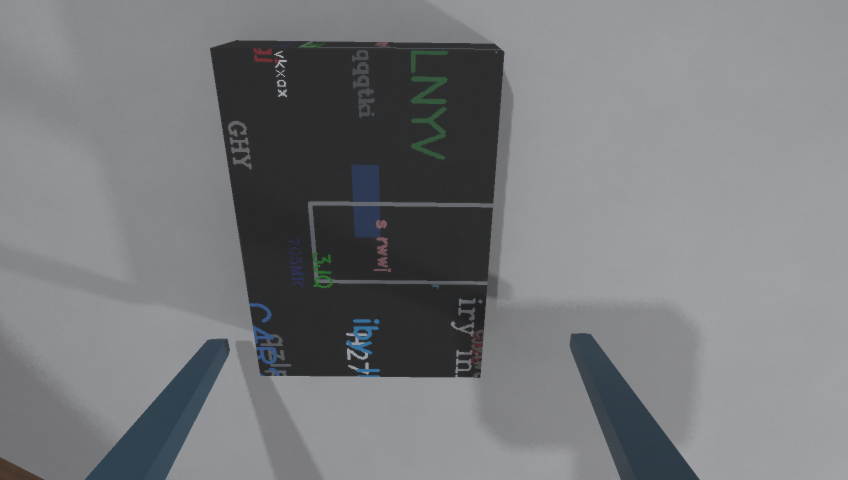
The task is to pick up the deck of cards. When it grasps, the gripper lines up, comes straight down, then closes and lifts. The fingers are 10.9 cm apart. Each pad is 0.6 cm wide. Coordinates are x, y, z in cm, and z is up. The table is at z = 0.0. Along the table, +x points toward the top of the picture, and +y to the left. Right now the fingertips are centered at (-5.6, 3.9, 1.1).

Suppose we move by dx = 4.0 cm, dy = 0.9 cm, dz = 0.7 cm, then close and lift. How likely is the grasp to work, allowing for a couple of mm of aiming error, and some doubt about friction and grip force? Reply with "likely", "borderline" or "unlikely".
borderline

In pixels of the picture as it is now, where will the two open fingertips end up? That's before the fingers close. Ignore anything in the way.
(163, 242) and (559, 235)

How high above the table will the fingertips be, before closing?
1.8 cm
